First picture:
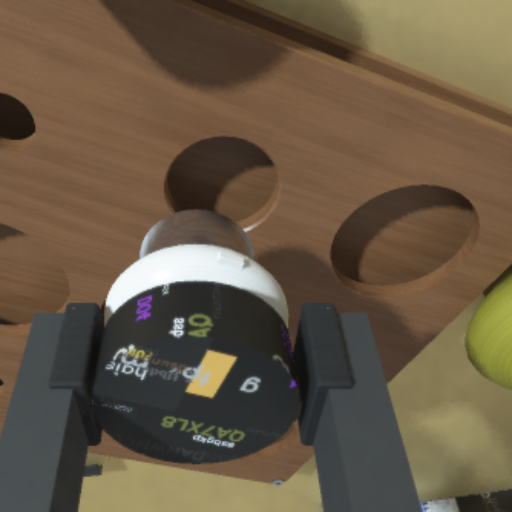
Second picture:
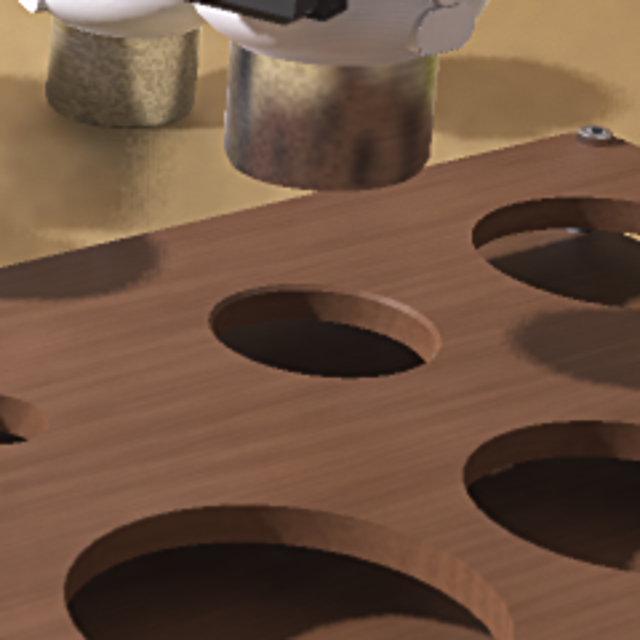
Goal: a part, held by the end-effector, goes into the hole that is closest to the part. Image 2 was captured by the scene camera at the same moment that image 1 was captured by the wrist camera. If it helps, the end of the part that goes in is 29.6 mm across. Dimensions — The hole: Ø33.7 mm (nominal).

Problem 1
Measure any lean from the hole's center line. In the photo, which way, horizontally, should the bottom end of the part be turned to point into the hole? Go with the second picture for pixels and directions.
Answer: Left

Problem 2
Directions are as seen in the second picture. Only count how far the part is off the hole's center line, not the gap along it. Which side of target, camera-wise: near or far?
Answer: Near.

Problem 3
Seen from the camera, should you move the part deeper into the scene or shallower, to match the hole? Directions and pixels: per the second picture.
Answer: Deeper

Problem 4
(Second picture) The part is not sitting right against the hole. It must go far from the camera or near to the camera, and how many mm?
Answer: Far from the camera, by 6.9 mm.

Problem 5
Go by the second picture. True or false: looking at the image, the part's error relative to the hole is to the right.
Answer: False

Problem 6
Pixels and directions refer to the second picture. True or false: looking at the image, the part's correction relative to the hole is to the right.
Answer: True

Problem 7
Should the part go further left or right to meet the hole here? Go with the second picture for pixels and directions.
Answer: right
